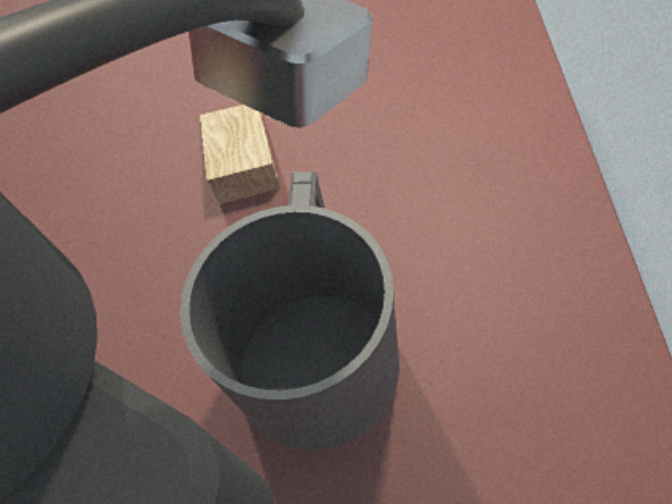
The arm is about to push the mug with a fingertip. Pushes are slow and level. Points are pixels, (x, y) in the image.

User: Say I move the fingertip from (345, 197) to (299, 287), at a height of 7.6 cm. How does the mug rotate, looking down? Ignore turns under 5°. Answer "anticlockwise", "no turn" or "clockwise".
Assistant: no turn

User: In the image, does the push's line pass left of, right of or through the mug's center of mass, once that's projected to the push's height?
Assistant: Through it

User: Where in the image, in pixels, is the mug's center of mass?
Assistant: (308, 329)

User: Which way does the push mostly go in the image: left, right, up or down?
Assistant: down
